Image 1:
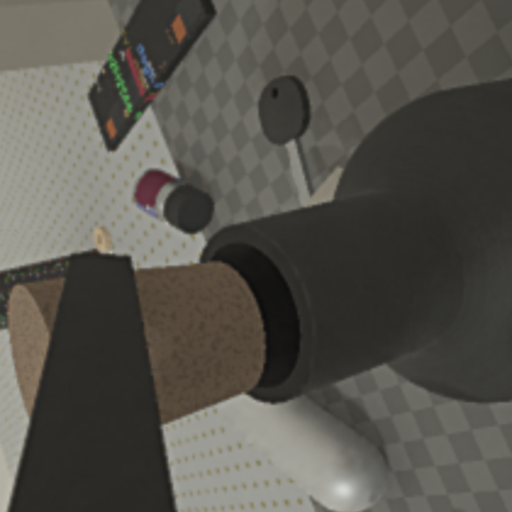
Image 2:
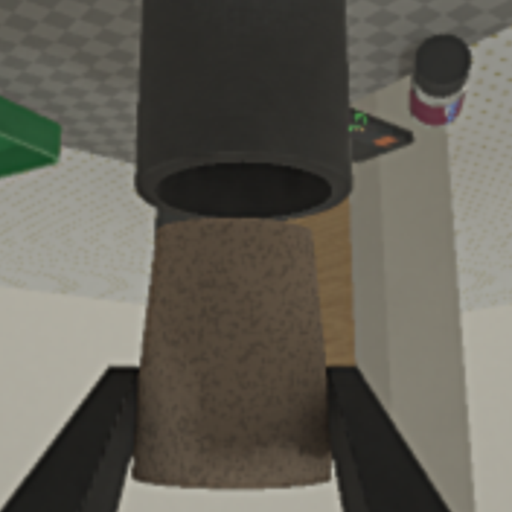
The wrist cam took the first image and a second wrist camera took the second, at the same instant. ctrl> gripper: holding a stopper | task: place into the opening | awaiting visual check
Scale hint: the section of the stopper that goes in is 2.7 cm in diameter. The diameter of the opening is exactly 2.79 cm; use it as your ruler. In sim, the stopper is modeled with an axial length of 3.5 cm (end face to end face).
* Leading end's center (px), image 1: (224, 328)
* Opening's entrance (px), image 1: (247, 316)
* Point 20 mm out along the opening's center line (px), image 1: (155, 344)
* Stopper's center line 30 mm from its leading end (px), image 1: (66, 365)
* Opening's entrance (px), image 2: (243, 193)
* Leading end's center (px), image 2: (234, 234)
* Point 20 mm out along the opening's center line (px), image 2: (243, 319)
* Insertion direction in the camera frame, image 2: [0.00, -0.96, 0.28]
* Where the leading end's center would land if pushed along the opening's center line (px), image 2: (234, 188)
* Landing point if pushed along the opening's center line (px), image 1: (257, 318)
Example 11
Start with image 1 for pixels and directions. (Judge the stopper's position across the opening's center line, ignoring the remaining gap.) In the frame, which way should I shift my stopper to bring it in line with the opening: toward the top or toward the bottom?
top
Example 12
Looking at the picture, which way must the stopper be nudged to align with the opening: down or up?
Up
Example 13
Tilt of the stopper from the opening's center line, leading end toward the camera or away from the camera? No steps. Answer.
Toward
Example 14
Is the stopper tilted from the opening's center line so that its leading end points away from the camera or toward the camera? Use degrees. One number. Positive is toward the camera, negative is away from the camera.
+3
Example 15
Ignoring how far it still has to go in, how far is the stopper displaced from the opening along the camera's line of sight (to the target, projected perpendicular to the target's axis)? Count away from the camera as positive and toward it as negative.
-2.8 mm
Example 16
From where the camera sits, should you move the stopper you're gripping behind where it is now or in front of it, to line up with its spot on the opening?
Behind
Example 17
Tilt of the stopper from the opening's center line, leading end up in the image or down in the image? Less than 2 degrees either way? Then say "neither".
Down
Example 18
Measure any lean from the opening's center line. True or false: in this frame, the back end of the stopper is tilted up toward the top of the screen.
True
